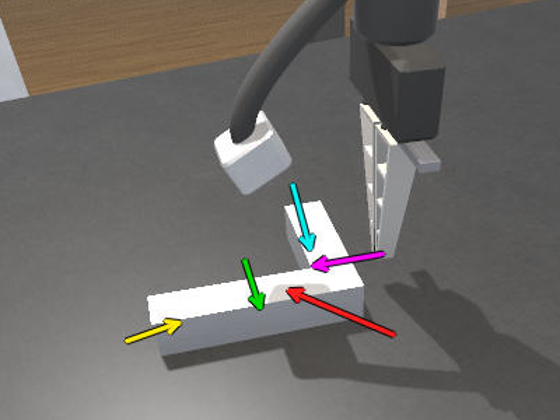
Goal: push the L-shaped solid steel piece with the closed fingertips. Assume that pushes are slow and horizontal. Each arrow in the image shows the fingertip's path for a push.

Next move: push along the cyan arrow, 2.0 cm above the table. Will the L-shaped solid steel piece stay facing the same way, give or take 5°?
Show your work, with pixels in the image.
The push goes from (292, 185) to (309, 248).
In the image, it goes mostly down.
The center of mass is at (282, 283). Projected to the push's height, it's at (281, 276).
The push's line passes right of the center of mass.
Pushing down, right of the center of mass, turns it clockwise.
Answer: No
